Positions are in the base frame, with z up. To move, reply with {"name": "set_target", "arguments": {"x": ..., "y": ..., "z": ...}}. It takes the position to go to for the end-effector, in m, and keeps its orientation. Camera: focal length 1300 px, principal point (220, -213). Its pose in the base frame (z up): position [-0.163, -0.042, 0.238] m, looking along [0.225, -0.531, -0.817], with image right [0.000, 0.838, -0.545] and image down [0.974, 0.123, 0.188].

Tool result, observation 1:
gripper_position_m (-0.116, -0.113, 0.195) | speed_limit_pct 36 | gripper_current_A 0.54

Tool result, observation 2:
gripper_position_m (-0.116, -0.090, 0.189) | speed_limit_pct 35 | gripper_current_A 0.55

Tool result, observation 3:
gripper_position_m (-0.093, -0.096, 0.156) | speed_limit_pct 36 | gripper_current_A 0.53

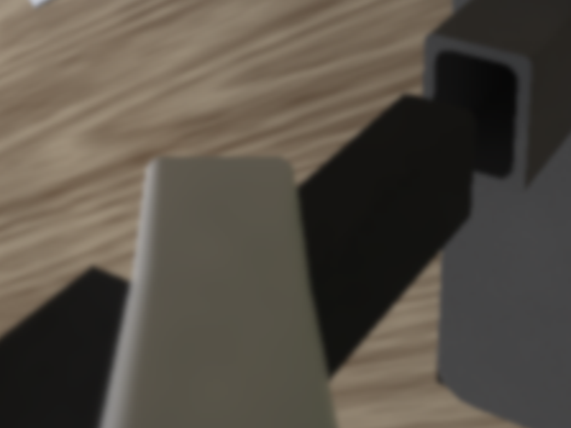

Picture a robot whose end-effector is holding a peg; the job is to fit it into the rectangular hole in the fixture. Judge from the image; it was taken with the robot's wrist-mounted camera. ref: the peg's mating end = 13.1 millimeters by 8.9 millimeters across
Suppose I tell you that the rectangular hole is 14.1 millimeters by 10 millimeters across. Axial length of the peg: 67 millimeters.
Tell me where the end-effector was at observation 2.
(-0.116, -0.090, 0.189)

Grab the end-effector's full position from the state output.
(-0.093, -0.096, 0.156)
